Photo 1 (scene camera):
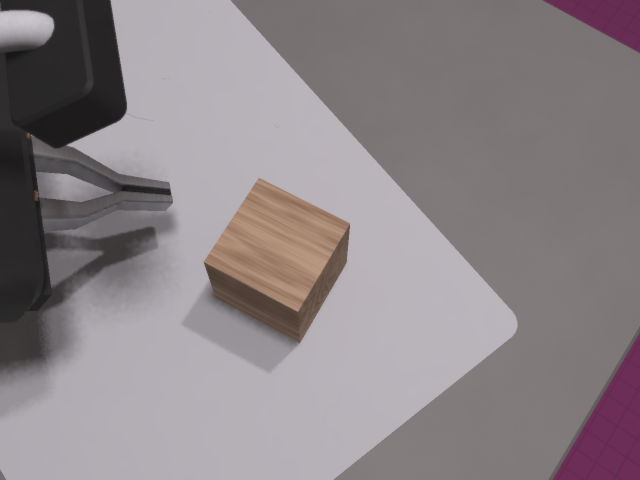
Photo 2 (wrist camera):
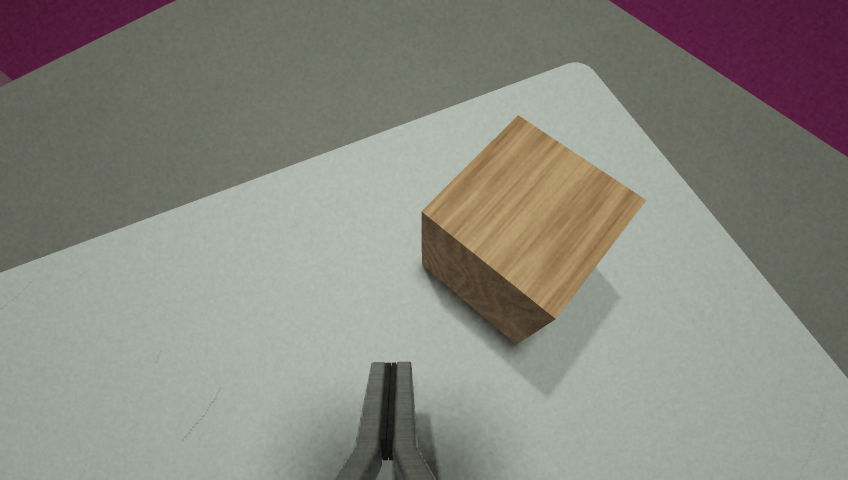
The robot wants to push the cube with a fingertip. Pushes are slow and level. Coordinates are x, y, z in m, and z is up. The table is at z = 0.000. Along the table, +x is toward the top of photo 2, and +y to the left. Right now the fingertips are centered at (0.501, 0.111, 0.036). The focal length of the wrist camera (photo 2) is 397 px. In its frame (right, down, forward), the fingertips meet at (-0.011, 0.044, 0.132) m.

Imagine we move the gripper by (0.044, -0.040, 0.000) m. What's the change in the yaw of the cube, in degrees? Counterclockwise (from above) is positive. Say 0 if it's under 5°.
0

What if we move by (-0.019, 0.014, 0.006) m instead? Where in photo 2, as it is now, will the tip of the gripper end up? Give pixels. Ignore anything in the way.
(342, 436)

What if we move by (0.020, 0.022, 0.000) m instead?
(332, 313)

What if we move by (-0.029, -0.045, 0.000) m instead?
(536, 470)

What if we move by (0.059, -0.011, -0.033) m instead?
(423, 245)

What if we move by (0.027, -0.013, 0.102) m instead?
(444, 76)

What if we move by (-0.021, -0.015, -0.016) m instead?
(437, 438)
